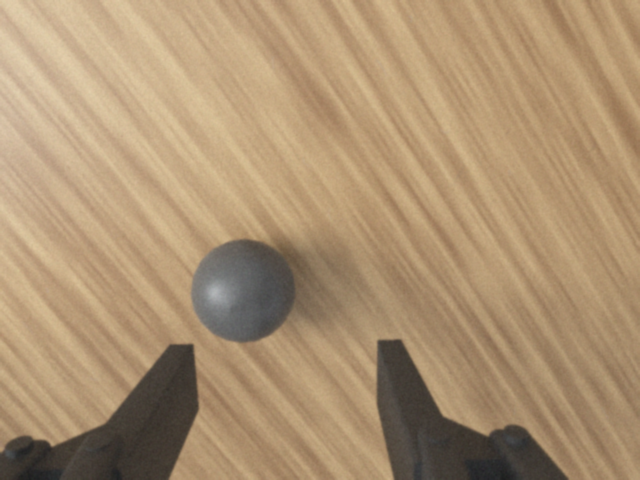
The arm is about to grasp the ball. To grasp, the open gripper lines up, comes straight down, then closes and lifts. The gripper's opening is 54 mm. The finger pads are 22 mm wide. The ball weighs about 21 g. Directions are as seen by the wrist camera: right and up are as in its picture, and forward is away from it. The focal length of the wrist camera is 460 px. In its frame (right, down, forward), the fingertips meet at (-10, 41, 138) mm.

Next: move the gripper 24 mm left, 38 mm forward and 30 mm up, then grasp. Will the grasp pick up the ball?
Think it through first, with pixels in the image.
Open fingertips: (159, 269) and (301, 266)
Their height above the table: 24 mm
Way in: clear.
The fingers overlap it by 17 mm from their tips.
Width at the pads: 39 mm
Once gripped, the pads press on it about 10° from head-on.
Weight: about 21 g
Center of mass: (244, 290), 9 mm horizontally from the middle of where it's gripped
The pads can hold that.
Answer: Yes

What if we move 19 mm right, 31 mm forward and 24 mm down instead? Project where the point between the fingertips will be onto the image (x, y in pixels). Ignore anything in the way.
(343, 415)

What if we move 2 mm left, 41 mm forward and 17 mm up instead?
(288, 299)

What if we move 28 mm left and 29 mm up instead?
(194, 280)

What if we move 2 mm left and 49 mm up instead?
(279, 211)

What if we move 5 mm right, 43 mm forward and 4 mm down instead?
(308, 354)

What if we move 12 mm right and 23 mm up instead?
(326, 298)
